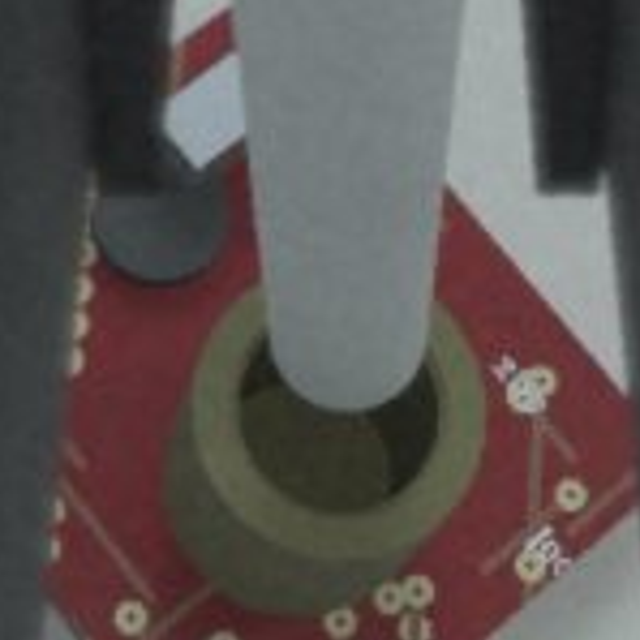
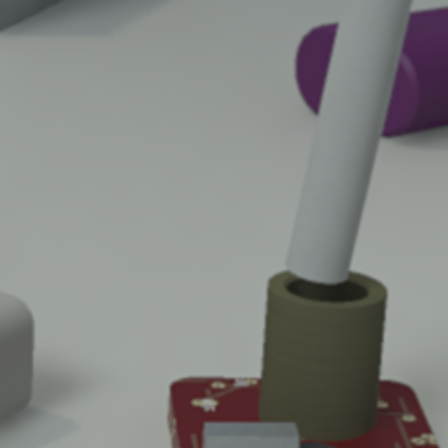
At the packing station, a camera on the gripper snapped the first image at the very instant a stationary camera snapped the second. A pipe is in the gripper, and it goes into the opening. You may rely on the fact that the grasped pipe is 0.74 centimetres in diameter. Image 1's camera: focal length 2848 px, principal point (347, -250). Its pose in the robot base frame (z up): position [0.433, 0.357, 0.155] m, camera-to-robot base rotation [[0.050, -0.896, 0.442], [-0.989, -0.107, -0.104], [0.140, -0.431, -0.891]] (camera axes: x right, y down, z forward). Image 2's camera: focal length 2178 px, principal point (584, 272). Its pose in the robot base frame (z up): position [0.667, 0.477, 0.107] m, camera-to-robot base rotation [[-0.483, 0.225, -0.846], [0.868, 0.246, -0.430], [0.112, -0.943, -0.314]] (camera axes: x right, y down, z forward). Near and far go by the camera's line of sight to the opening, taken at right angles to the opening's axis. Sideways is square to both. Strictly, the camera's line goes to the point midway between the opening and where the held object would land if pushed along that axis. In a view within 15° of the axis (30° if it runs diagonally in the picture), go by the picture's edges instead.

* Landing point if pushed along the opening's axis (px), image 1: (339, 346)
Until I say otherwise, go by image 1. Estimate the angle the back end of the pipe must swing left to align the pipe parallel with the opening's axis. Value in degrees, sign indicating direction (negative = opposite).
-6
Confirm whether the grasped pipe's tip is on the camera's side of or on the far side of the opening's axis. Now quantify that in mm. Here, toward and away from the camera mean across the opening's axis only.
2 mm to the far side
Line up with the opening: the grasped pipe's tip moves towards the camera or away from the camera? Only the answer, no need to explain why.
Towards
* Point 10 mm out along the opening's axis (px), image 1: (371, 356)
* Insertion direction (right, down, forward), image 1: [-0.14, 0.43, 0.89]
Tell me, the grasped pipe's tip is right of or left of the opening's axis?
Left
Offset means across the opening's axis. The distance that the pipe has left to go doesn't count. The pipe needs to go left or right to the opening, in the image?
Right
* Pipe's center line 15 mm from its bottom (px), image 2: (344, 150)
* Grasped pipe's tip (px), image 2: (316, 269)
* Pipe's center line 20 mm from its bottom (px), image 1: (347, 223)
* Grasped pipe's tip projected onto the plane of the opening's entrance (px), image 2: (314, 293)
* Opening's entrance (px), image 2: (327, 287)
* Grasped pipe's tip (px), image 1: (347, 331)
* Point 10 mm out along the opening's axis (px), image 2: (334, 206)
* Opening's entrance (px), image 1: (340, 407)
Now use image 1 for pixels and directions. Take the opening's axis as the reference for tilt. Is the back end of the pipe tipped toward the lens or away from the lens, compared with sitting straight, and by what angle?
Toward the lens, 6°
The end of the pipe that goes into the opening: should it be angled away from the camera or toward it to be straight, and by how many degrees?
Toward the camera, 6°
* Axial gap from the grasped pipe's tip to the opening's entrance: 3 mm
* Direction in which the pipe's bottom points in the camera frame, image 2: [-0.25, 0.91, 0.34]
